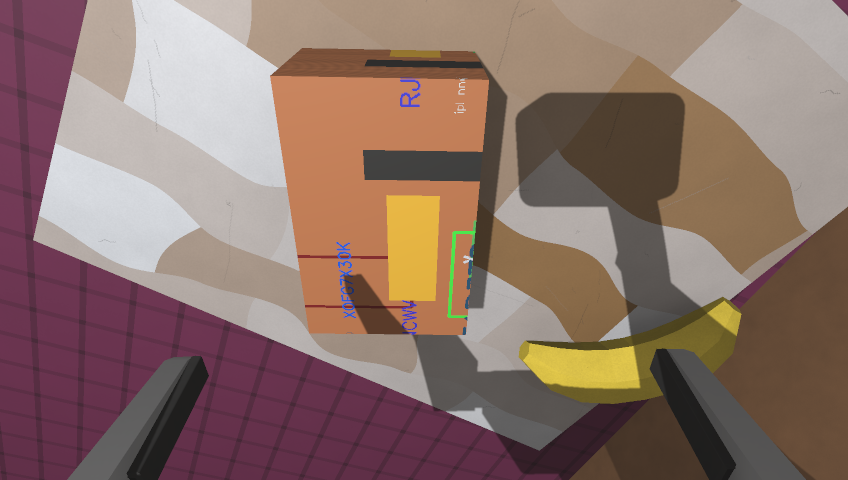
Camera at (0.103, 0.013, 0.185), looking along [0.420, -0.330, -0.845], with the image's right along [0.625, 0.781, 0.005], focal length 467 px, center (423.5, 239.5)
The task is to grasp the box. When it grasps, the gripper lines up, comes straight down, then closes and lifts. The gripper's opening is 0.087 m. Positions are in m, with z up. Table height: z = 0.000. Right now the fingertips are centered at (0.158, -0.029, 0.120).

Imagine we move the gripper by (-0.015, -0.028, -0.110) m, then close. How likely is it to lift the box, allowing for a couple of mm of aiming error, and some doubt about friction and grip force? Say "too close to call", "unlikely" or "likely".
unlikely

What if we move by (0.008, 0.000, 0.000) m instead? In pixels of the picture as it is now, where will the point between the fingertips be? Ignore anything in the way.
(452, 382)

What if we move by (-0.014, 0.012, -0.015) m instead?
(431, 239)
